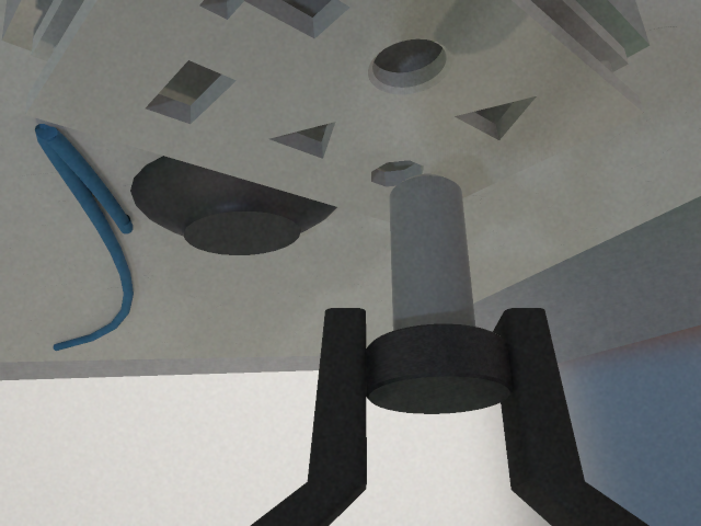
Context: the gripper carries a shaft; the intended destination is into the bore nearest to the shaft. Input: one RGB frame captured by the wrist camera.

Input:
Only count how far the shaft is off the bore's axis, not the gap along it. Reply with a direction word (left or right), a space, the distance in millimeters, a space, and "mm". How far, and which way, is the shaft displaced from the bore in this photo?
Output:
left 0.8 mm

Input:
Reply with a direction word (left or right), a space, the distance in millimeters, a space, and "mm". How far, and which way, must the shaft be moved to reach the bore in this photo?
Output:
right 0.8 mm

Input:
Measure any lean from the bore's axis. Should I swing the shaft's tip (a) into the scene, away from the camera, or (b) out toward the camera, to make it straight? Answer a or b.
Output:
b

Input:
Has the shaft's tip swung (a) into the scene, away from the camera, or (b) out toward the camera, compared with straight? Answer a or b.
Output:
a

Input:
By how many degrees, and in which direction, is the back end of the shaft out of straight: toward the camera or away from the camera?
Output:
10.1°, toward the camera

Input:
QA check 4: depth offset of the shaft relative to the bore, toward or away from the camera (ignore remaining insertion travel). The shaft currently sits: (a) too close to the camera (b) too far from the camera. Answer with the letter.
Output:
b

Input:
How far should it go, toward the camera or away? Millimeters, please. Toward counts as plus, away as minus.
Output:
+5.7 mm

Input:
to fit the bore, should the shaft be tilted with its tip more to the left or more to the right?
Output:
left

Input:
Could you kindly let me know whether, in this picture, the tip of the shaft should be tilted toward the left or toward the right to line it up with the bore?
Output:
The tip should be tilted toward the left.

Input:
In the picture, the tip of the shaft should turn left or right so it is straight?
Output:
left
